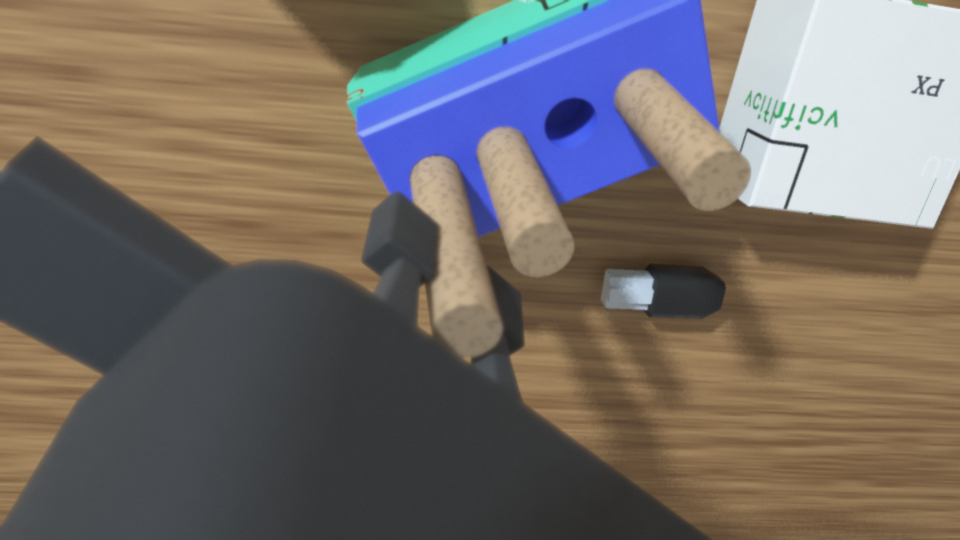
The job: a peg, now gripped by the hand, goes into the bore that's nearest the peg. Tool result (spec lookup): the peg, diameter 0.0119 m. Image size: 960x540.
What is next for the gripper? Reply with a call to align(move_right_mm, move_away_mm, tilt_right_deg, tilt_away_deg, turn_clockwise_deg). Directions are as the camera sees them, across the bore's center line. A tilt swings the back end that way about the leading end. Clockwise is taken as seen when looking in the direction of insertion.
align(0.0, 0.0, 0, 0, 0)
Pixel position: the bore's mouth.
[435, 178]
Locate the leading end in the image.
[435, 178]
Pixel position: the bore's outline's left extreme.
[409, 183]
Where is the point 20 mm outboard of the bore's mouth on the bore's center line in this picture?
[445, 225]
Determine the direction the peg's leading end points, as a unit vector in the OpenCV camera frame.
[-0.15, -0.59, 0.79]
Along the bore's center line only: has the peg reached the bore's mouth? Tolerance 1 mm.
Yes
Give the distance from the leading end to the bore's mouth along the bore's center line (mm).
0.2 mm
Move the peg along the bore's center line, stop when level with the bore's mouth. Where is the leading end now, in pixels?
[435, 178]
